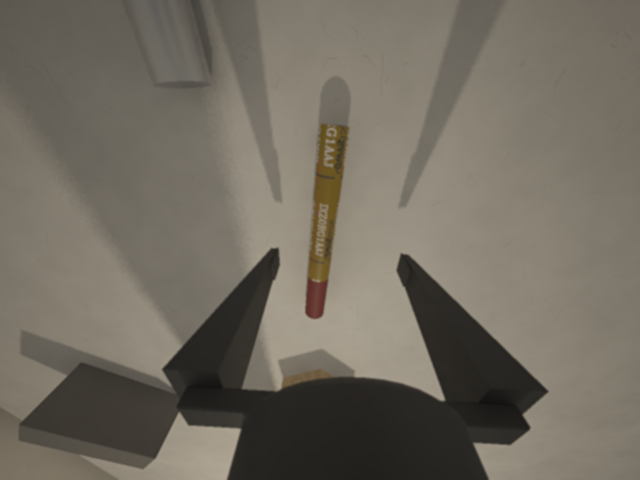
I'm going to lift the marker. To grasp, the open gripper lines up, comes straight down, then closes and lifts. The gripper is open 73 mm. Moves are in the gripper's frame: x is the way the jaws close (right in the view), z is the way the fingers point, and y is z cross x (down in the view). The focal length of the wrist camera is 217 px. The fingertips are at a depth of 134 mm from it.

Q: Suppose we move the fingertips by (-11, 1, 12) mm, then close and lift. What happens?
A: It slips out of the fingers as they lift.
